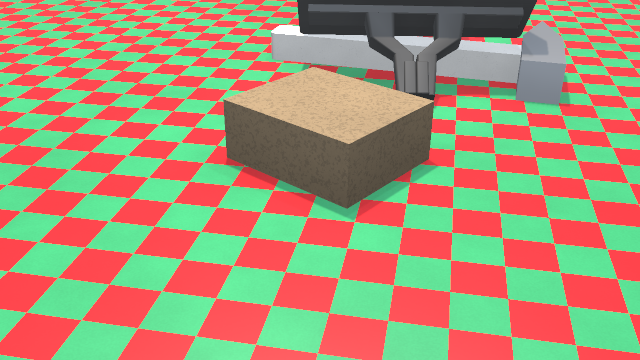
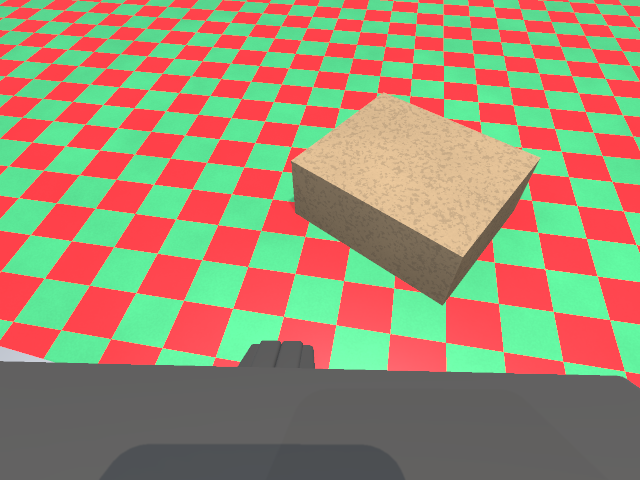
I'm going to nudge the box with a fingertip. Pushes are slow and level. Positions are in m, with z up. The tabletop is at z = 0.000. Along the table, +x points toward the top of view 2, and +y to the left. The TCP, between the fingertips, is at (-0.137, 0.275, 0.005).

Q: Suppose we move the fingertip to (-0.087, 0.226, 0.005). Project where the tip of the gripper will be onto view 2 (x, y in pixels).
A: (404, 242)

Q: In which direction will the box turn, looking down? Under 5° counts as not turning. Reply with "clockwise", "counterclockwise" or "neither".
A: counterclockwise
